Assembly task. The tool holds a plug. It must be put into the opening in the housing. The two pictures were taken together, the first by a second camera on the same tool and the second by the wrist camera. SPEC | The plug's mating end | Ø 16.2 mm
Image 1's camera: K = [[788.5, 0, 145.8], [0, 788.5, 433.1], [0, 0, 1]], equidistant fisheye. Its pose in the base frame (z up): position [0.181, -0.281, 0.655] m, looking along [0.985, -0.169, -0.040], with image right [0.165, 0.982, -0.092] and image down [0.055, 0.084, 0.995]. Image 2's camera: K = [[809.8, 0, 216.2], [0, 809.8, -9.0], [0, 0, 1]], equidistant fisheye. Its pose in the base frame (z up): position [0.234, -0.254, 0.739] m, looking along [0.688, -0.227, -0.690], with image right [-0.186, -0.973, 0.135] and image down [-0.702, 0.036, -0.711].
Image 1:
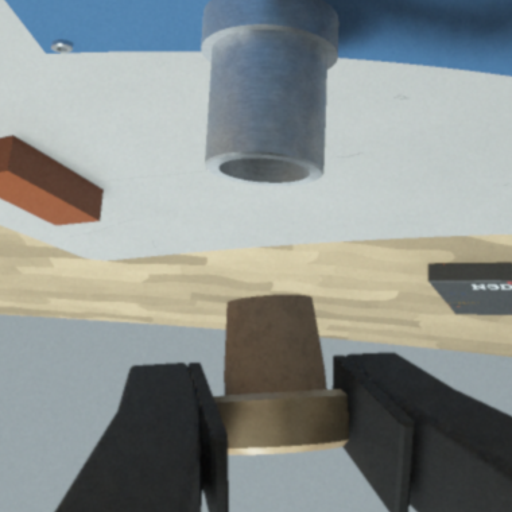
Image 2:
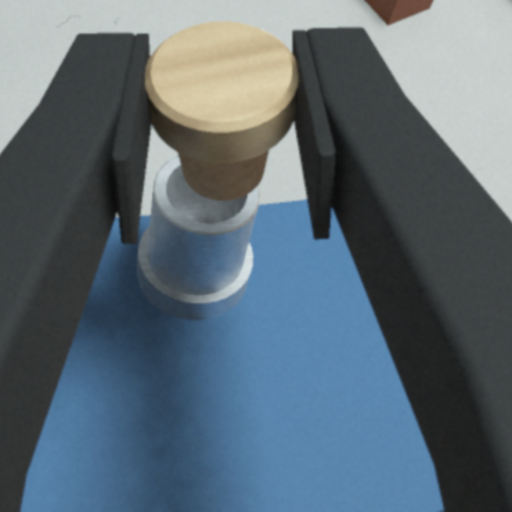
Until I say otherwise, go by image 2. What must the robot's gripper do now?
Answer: Swing the plug's tail end 7° right and 3° to the far side, pivoting on its leading end. Shift the plug 2.3 mm left and 14.9 mm to the far side. Then slide it straight in.

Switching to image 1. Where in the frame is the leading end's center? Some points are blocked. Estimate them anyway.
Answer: x=269, y=300

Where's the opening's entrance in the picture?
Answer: x=264, y=171

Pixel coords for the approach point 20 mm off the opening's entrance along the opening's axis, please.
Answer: x=257, y=278

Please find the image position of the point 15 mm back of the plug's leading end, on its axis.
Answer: x=275, y=394

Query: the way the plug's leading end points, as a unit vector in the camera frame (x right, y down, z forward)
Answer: [-0.06, -1.00, -0.03]

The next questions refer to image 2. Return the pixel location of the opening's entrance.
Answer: x=206, y=190

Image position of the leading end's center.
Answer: x=223, y=167

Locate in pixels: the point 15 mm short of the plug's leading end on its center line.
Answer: x=222, y=108

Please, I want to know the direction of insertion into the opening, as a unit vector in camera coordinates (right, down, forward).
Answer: [-0.11, 0.79, 0.61]

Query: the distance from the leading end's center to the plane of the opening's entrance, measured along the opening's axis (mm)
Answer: 25.5

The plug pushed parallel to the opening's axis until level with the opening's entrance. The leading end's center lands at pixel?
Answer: x=207, y=251

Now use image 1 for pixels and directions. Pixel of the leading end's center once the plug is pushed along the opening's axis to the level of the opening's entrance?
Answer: x=278, y=148
